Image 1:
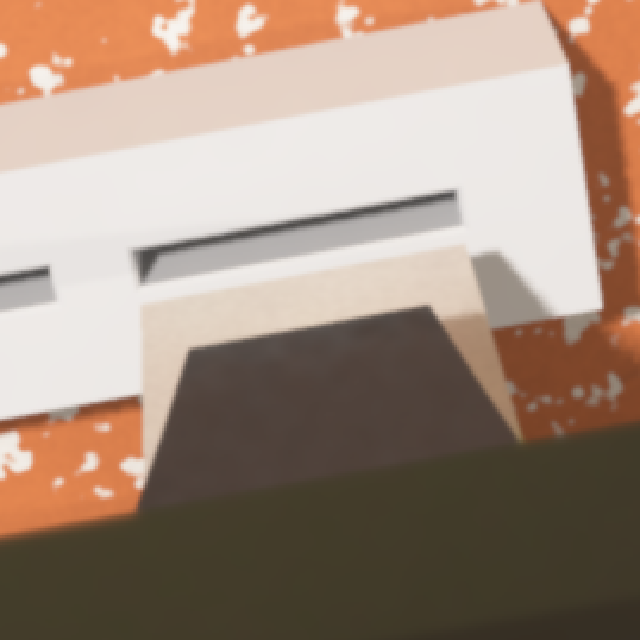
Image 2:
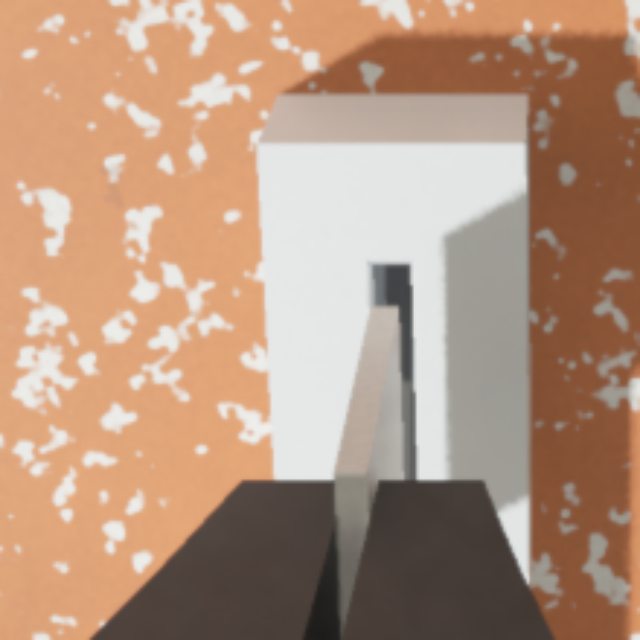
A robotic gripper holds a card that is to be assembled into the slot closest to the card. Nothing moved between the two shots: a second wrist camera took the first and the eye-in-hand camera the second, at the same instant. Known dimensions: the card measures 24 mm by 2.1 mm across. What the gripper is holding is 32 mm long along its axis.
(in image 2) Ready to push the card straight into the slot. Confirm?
Yes. It's lined up and straight, so guide it straight in.
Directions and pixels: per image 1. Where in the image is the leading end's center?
(304, 285)
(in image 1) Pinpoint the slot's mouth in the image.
(298, 240)
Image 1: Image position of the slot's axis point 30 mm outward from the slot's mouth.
(324, 421)
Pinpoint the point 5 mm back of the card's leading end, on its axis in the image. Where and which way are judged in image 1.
(308, 314)
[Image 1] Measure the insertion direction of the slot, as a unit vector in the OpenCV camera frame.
[0.00, -0.44, 0.90]
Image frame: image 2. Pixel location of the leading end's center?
(389, 456)
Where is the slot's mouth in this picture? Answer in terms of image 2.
(396, 415)
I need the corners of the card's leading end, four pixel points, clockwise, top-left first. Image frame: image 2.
(370, 305), (398, 305), (407, 599), (380, 599)
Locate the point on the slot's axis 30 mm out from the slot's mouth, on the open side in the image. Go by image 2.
(368, 577)
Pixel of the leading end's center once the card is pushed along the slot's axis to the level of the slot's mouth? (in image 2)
(396, 416)
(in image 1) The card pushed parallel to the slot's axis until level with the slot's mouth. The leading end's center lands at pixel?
(297, 240)
